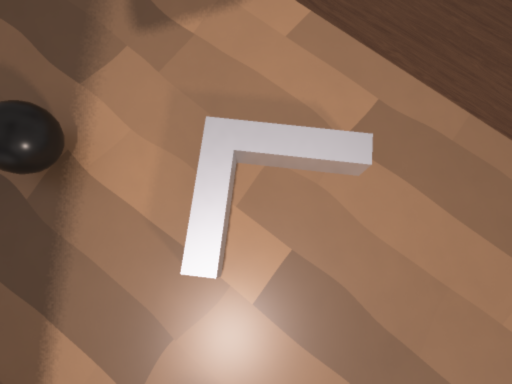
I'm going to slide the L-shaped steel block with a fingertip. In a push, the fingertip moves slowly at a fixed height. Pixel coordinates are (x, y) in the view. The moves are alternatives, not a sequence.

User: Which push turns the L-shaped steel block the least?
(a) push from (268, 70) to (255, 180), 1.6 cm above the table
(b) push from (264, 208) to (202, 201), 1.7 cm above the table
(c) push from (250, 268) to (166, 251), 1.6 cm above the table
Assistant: (a)

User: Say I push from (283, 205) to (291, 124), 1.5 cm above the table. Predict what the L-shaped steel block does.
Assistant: It slides, and turns counterclockwise by about 25° (seen from above).

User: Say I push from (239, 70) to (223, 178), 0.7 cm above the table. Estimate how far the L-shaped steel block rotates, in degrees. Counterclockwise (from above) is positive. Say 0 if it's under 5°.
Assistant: 33
